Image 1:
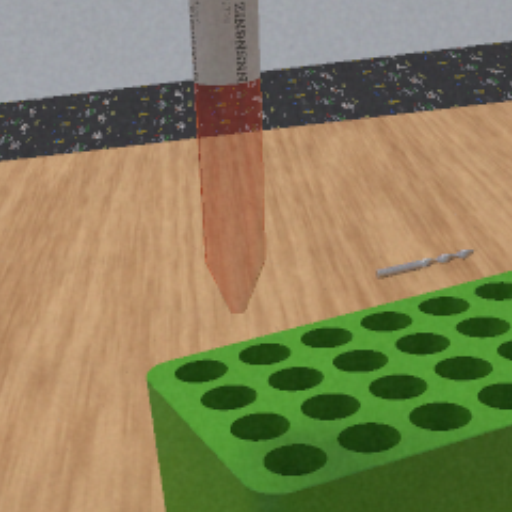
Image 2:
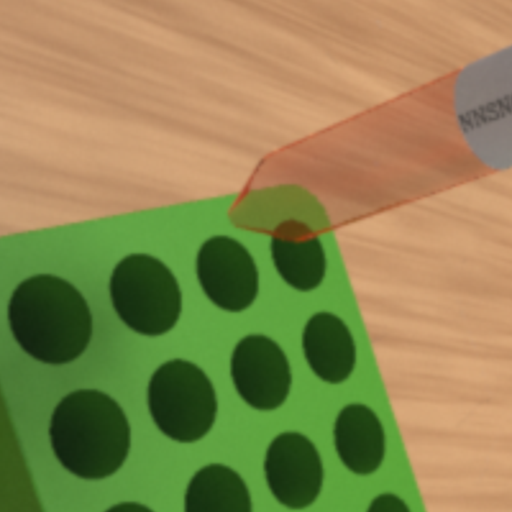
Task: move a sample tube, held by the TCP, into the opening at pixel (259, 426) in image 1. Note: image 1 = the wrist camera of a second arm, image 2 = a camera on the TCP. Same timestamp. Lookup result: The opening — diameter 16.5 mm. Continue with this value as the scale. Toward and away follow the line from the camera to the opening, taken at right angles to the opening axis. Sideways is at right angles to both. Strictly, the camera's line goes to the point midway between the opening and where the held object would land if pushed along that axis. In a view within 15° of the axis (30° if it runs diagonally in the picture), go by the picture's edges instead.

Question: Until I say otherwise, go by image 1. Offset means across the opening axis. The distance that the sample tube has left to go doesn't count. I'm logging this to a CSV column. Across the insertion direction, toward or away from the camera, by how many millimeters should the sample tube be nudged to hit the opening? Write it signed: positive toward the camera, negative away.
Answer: -7.1
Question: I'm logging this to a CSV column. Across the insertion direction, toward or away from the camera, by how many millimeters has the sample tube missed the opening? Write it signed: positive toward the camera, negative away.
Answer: 7.1
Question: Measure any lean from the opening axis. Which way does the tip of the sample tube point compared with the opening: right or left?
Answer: Left
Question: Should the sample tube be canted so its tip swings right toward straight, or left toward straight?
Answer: Right
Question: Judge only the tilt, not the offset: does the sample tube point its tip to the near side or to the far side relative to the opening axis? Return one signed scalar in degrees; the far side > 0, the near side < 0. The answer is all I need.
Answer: 0
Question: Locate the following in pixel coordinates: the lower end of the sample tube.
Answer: [237, 311]
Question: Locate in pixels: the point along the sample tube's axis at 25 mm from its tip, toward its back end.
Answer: [233, 210]
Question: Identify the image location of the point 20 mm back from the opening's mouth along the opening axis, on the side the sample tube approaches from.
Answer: [254, 358]
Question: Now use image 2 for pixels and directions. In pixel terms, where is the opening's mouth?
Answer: [146, 294]
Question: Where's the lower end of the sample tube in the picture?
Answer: [236, 216]
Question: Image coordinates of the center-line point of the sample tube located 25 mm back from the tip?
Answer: [340, 175]
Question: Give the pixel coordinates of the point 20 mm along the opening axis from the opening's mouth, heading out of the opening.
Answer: [211, 267]
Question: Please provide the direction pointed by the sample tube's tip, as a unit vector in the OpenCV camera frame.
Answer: [-0.73, 0.17, 0.67]
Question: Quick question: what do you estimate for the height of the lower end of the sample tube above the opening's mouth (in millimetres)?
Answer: 36.3
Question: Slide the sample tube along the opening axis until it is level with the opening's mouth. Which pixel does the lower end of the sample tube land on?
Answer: [114, 272]
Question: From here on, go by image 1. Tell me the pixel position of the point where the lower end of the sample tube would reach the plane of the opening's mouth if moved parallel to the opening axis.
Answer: [249, 439]
